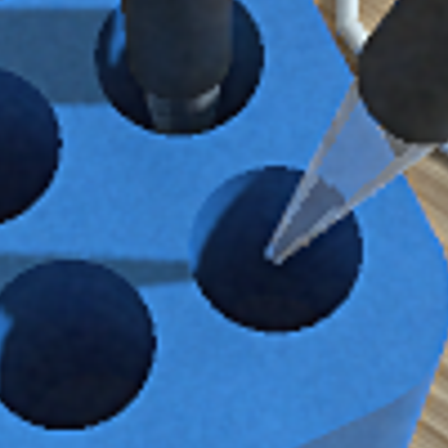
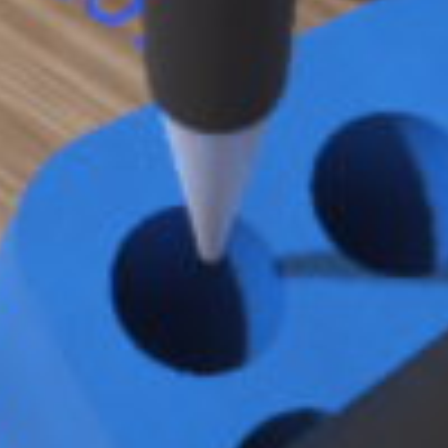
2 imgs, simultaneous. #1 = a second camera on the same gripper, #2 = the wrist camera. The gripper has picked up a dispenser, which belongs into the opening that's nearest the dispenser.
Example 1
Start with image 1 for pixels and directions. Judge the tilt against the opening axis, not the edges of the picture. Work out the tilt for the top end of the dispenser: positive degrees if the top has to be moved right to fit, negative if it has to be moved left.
-12°

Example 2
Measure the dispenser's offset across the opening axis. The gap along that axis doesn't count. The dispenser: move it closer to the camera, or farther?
Farther

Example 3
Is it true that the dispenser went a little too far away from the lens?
No

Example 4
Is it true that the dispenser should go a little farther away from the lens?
Yes
